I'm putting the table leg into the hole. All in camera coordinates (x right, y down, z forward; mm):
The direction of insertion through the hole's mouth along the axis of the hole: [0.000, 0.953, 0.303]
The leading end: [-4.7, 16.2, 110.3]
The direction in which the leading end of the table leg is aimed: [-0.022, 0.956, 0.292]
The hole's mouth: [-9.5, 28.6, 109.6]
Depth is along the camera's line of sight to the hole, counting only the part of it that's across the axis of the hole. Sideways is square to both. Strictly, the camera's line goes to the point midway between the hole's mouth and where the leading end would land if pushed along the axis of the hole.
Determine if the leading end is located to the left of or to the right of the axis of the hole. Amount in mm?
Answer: right, 5.1 mm
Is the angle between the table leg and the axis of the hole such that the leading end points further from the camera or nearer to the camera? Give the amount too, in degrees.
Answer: nearer, 1°
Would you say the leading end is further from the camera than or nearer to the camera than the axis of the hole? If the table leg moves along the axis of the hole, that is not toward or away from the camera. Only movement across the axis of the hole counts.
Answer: further
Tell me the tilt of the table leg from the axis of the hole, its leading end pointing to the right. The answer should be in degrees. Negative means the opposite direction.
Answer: -1
